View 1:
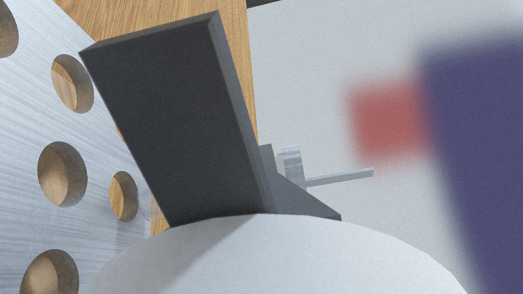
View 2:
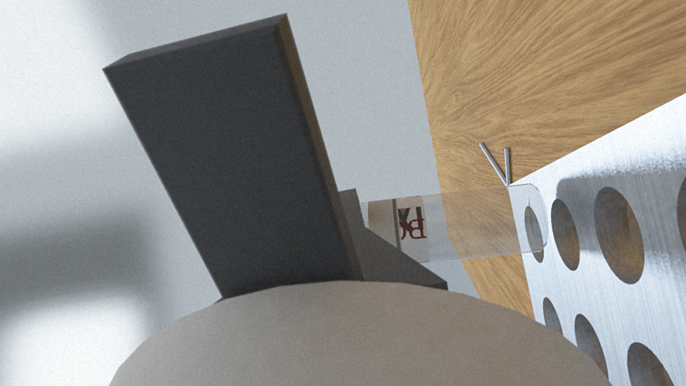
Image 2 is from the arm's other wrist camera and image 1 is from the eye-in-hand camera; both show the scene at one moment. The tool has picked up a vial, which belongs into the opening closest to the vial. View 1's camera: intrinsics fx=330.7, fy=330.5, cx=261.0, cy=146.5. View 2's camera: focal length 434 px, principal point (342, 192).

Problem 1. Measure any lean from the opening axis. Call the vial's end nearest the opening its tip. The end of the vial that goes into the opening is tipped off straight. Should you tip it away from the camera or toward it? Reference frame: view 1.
away

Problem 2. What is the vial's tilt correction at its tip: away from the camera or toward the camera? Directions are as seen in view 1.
The tip needs 3° away from the camera.

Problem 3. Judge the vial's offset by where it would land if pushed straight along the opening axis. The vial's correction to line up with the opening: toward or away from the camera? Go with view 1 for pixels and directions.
Toward

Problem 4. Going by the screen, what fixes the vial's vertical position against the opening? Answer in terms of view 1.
Bring it higher

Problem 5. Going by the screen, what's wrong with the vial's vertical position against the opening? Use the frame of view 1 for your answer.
It's low

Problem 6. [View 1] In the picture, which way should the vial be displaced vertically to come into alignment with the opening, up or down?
Up
